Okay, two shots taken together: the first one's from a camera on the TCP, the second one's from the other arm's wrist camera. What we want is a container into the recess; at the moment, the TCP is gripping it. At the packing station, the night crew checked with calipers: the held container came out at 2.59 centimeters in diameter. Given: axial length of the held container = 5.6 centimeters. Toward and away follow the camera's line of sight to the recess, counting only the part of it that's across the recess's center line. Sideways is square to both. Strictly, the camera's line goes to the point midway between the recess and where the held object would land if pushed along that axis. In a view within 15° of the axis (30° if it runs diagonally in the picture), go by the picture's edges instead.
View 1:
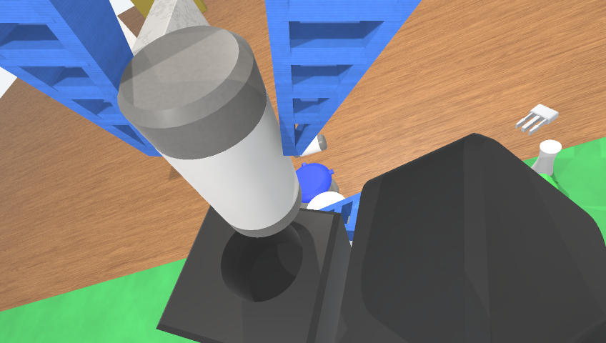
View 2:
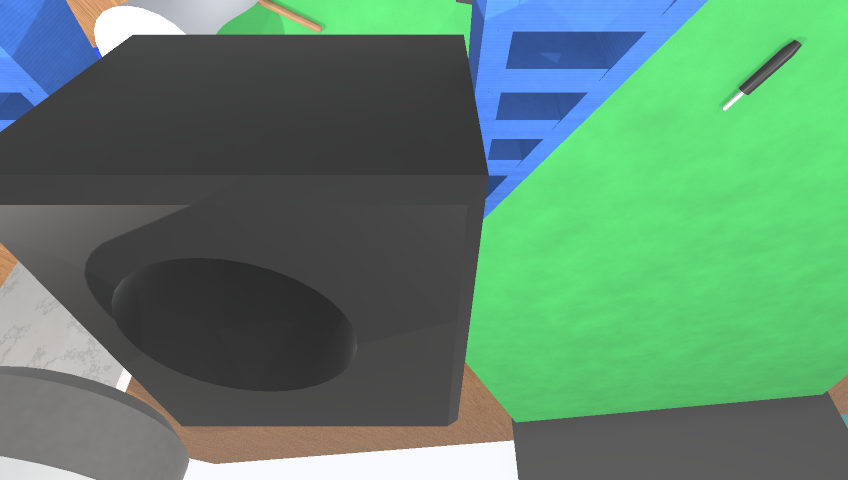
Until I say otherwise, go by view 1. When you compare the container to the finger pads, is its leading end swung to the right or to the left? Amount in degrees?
9° right

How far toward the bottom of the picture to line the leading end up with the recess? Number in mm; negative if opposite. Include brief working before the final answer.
Leading end at [264, 202], recess at [261, 256]
Gap along the axis ≈ 11.4 mm
Pushed straight in, it lands at [275, 216]
Its miss has a component of 38.7 px toward the top of the picture
Scale that way ≈ 2.69 px/mm
Offset = 38.7 / 2.69 = 14.4 mm
Answer: 14.4

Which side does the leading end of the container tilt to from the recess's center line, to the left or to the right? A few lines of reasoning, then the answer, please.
Leading end at [264, 202]
50 mm back along its center line: [193, 87]
If it were straight, that would be at [179, 83]
The difference has a component of 16.6 px to the right
At about 4.71 px/mm, that's 16.6 / 4.71 = 3.5 mm
Its rear end leans asin(3.5 / 50) = 4° that way, so its leading end points to the left
Answer: left

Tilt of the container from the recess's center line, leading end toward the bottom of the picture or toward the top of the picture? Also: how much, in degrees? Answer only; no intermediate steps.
2° up

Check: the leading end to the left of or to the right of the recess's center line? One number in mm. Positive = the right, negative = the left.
4.3

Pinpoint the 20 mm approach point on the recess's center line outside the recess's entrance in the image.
[236, 234]

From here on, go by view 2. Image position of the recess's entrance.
[241, 337]

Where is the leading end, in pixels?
[67, 425]

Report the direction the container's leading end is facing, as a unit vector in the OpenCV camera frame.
[-0.02, -0.65, 0.76]

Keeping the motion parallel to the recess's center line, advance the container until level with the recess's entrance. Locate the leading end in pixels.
[120, 334]

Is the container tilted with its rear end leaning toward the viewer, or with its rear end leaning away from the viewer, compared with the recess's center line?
toward

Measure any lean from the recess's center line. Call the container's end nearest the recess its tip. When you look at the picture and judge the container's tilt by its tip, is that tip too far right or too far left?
The tip is too far right.

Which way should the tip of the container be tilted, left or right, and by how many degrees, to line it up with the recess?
Left, 2 degrees
